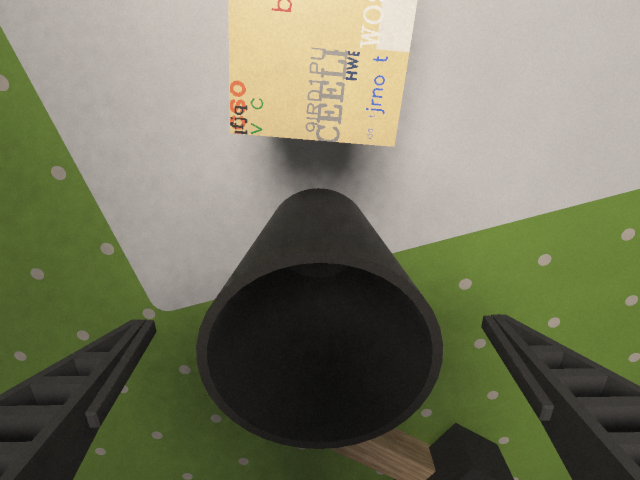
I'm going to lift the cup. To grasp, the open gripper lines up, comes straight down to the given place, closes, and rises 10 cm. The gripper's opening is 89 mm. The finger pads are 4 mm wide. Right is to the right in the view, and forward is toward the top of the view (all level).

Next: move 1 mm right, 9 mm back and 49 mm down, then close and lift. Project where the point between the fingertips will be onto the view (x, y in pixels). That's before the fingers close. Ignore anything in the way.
(319, 269)

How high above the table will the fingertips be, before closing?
73 mm

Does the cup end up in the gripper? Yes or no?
Yes

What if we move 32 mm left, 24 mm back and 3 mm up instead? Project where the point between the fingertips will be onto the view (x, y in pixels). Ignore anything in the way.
(209, 399)

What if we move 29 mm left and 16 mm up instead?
(195, 363)

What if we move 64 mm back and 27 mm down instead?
(318, 416)

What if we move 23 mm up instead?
(319, 384)

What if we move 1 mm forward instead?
(319, 319)

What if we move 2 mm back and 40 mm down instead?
(318, 262)

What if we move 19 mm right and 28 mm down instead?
(373, 274)
